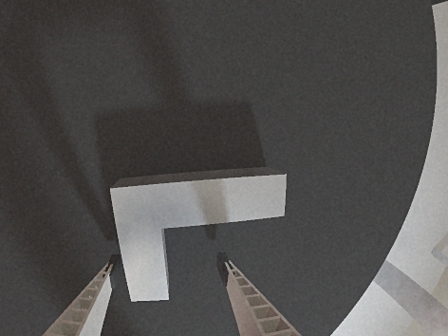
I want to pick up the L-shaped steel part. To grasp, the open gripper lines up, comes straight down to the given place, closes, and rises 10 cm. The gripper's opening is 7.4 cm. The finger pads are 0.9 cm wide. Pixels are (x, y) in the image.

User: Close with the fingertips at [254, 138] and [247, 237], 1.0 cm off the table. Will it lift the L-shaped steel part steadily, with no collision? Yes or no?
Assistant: No
